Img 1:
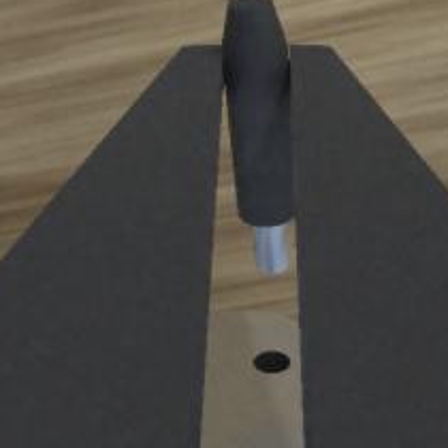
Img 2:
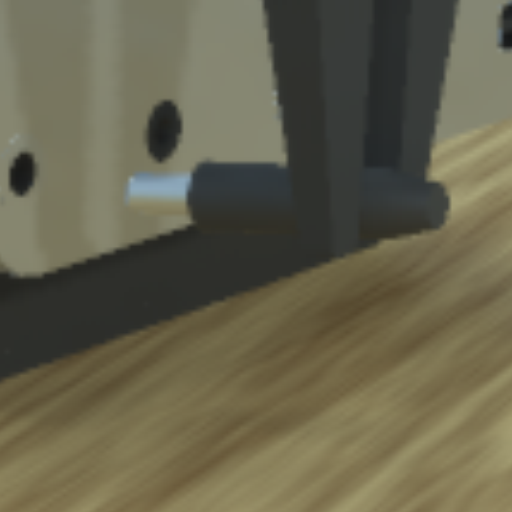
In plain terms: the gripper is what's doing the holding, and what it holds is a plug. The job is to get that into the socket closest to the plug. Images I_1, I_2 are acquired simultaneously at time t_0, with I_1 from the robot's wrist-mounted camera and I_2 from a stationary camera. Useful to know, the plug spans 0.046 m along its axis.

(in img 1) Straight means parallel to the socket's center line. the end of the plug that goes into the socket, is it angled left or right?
right
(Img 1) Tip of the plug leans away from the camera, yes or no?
Yes
